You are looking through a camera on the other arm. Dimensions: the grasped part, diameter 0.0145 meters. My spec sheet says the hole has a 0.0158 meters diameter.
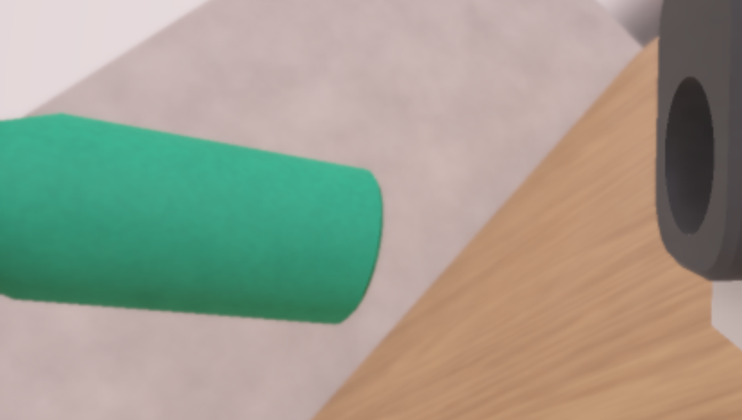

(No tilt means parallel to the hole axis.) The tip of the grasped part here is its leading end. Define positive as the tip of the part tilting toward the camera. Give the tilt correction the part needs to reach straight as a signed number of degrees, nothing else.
19
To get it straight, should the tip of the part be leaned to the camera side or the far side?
Lean it 19° to the camera side.
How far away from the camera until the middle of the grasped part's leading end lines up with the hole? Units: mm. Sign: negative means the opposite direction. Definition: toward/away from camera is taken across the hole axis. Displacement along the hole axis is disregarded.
-6.6
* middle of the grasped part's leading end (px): (353, 246)
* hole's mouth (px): (687, 155)
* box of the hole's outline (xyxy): [664, 76, 714, 235]
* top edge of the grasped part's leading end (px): (367, 174)
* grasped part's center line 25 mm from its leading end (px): (21, 202)
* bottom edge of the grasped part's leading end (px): (339, 319)
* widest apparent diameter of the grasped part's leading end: 147 px
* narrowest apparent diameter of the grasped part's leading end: 50 px
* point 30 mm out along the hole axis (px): (360, 153)
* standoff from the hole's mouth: 30.5 mm
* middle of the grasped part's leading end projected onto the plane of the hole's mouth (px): (668, 237)
